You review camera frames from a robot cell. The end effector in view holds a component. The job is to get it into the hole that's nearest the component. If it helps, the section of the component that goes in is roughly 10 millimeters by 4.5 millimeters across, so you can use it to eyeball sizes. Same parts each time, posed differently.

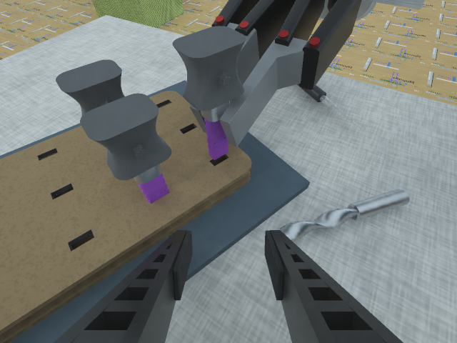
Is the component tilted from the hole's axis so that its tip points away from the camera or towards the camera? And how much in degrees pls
0 degrees

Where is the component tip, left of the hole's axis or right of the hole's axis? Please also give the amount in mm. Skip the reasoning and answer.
0 mm

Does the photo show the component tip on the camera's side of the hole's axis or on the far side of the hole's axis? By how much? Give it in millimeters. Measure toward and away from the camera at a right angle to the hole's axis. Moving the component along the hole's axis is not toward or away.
0 mm

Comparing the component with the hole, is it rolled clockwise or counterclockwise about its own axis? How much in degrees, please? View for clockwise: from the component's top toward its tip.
0 degrees

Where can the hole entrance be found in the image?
[219, 159]

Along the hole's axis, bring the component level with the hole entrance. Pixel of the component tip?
[219, 159]

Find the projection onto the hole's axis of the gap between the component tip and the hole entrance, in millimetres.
5

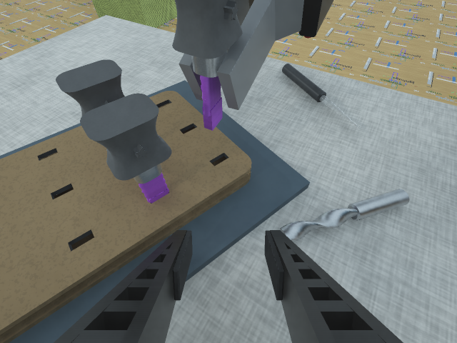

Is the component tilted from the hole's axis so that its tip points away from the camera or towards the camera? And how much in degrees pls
3 degrees away

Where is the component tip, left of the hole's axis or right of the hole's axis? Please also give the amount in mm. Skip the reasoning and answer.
1 mm left

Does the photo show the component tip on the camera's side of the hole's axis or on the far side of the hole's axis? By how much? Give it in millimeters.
1 mm to the camera's side

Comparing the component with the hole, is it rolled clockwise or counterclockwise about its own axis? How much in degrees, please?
26 degrees counterclockwise

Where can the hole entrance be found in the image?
[219, 159]

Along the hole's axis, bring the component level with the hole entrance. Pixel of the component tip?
[217, 160]

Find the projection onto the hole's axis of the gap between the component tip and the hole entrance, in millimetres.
28

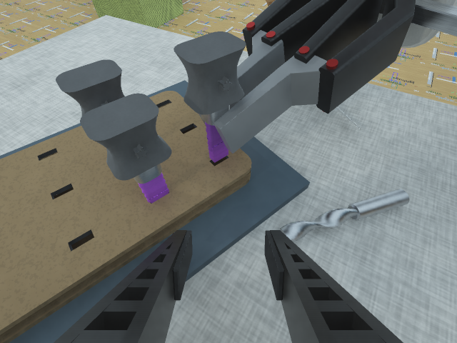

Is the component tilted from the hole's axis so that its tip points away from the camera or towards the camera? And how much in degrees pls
0 degrees

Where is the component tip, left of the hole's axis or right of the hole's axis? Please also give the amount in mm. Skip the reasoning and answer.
0 mm

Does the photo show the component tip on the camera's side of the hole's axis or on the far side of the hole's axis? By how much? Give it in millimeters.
0 mm

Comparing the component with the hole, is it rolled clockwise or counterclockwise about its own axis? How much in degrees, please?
0 degrees

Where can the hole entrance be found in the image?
[219, 159]

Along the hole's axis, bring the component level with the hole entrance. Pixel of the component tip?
[219, 159]

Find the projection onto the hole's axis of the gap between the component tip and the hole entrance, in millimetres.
3

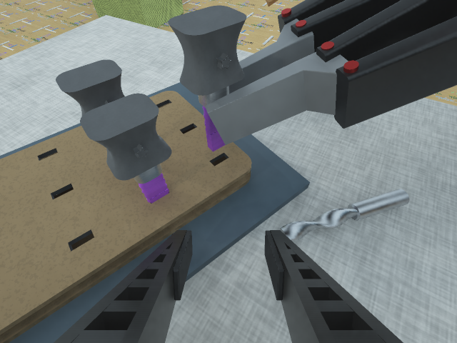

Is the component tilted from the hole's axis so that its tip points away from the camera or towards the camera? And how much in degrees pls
0 degrees

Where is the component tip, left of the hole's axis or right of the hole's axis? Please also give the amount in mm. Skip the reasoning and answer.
0 mm

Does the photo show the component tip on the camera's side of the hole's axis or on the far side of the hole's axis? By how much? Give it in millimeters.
0 mm

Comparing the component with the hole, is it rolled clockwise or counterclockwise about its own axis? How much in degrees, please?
0 degrees

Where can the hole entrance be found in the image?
[219, 159]

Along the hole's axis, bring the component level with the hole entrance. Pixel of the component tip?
[219, 159]

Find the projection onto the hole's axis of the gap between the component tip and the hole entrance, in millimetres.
11
